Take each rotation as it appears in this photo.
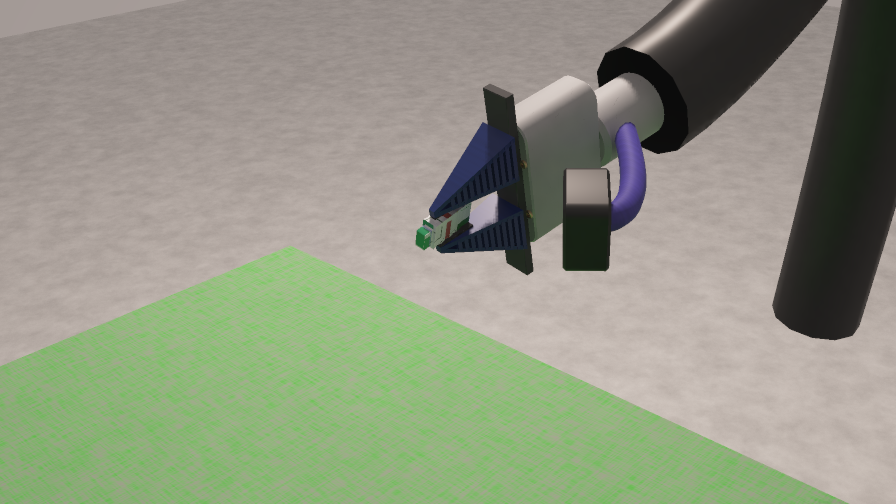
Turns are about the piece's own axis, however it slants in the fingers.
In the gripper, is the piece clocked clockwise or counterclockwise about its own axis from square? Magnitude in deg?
clockwise, 13°
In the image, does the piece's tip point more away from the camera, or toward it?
toward
